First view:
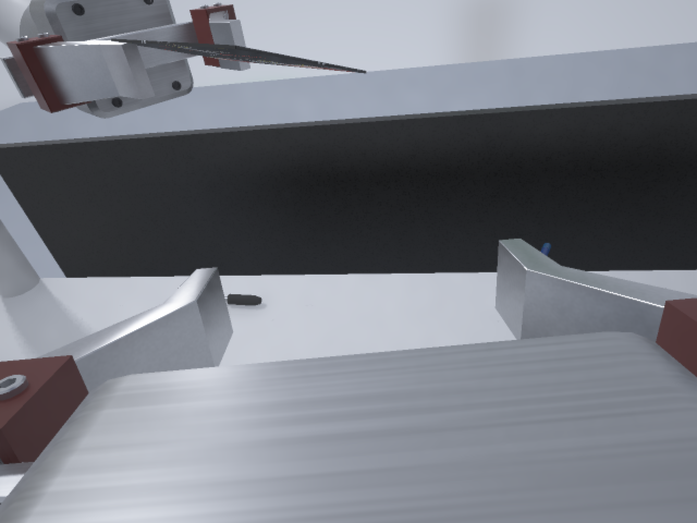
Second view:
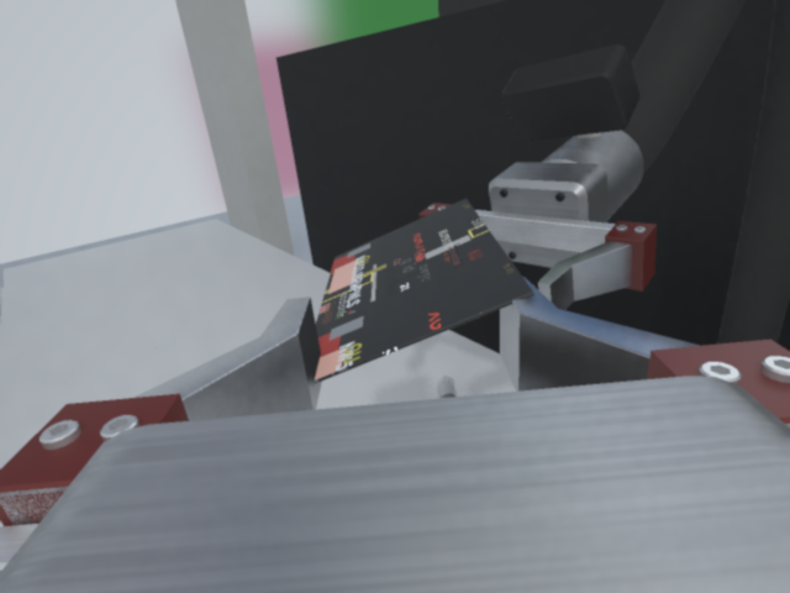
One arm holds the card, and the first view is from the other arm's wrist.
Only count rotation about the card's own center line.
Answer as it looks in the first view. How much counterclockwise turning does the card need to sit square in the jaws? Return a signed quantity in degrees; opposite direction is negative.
+19
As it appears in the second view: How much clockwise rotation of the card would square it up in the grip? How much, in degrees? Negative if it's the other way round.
+19
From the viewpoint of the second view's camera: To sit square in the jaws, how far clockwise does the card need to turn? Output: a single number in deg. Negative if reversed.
+19
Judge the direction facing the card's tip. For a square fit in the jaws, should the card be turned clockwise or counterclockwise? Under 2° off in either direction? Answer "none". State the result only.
counterclockwise
